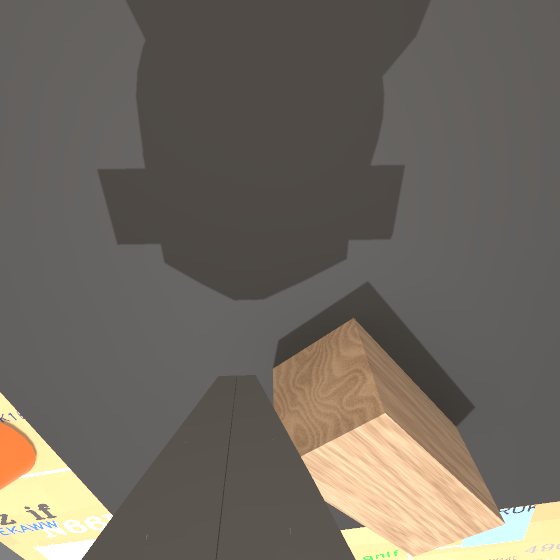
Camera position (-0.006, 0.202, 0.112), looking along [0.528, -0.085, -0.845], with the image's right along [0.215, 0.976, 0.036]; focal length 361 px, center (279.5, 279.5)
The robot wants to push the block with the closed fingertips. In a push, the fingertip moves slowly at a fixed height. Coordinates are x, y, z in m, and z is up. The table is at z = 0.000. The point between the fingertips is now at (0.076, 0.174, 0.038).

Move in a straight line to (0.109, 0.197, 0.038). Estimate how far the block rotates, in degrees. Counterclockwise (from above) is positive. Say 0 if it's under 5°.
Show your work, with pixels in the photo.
The push goes from (239, 391) to (329, 442).
In the photo, it goes mostly right.
The center of mass is at (385, 443). Projected to the push's height, it's at (396, 480).
The push's line passes through the center of mass.
Pushing right, through the center of mass, slides it with almost no turn.
Answer: 0
